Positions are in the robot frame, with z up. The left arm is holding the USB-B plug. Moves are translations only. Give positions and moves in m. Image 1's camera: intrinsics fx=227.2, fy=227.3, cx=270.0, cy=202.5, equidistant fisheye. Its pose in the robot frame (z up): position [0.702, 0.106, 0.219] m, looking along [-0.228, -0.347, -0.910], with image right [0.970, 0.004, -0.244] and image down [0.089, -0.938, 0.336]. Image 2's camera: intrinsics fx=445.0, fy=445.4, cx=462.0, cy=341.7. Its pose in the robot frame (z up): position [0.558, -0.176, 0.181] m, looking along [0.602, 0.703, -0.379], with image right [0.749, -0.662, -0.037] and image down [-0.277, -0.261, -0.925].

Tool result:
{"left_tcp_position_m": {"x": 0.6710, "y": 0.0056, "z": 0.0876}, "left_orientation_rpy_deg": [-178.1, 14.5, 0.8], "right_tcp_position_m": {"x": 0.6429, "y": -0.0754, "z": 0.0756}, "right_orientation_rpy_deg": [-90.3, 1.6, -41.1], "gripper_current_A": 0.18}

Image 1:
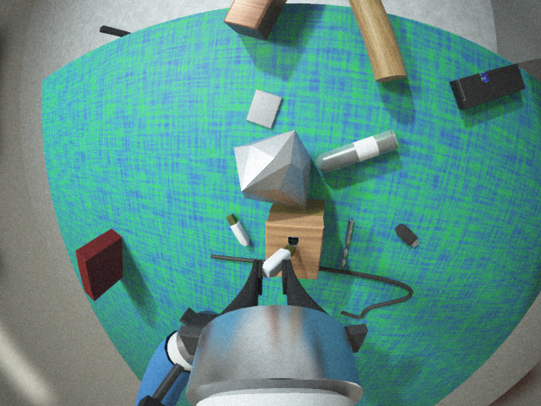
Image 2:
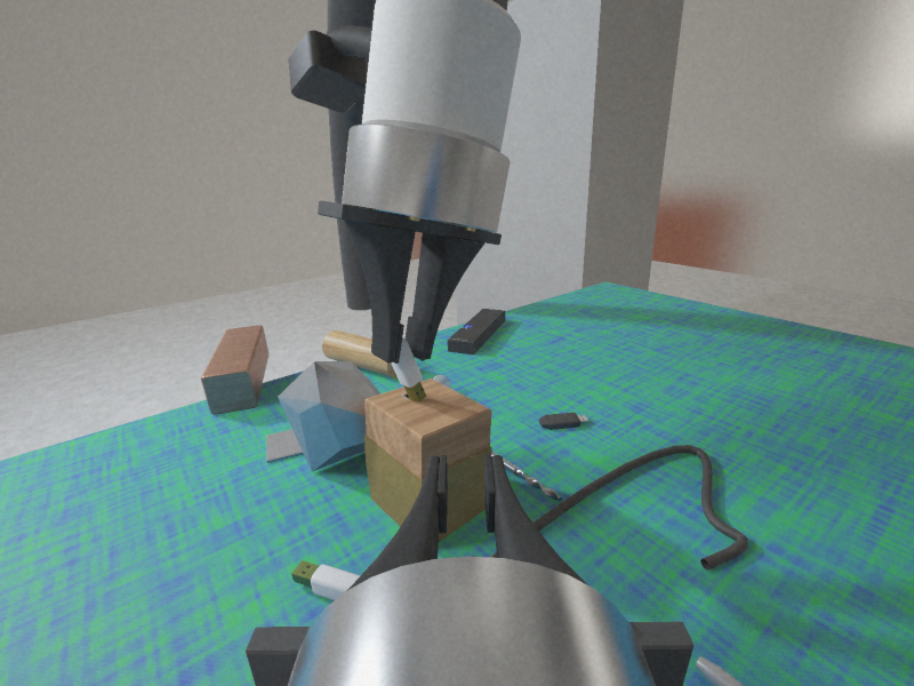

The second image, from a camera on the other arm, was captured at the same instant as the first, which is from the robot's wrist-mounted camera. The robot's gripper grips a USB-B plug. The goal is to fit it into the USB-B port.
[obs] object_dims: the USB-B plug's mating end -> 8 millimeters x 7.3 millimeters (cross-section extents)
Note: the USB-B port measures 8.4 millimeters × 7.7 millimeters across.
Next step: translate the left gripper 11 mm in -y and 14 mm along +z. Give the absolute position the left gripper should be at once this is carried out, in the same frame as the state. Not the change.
{"x": 0.6710, "y": -0.0054, "z": 0.1016}
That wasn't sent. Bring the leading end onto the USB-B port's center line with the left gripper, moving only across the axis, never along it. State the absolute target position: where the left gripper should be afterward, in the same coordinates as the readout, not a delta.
{"x": 0.6718, "y": 0.0125, "z": 0.0875}
